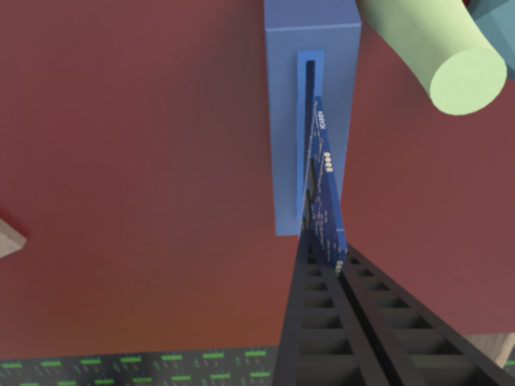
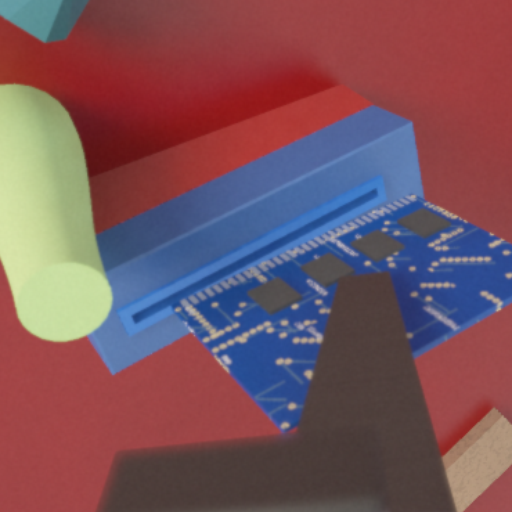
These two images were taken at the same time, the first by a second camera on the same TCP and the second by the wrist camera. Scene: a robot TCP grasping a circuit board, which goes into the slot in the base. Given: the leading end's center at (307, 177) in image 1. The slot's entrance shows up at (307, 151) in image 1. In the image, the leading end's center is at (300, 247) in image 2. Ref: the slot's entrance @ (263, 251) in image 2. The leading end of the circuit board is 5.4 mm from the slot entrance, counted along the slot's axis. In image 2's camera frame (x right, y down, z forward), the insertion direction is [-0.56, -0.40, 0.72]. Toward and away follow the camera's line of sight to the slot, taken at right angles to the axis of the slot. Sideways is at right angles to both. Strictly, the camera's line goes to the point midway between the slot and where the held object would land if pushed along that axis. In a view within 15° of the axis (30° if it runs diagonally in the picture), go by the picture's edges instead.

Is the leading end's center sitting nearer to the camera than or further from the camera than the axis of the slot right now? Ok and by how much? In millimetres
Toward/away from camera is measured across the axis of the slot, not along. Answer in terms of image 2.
Further, 3.9 mm

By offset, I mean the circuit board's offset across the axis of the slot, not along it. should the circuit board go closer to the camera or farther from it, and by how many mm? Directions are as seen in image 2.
closer to the camera, 3.9 mm

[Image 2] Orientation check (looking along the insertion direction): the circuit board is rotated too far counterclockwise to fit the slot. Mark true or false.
False

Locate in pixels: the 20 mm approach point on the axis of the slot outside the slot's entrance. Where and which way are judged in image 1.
(312, 196)

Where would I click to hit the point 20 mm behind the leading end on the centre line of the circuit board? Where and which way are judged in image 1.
(313, 224)

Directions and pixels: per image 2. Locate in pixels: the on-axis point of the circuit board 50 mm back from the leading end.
(428, 339)

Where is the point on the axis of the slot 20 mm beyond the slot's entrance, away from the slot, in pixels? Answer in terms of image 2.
(305, 285)

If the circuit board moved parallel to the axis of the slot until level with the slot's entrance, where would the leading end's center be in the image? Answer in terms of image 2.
(289, 239)

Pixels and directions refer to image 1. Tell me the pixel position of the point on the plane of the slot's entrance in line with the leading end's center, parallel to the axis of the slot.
(306, 166)
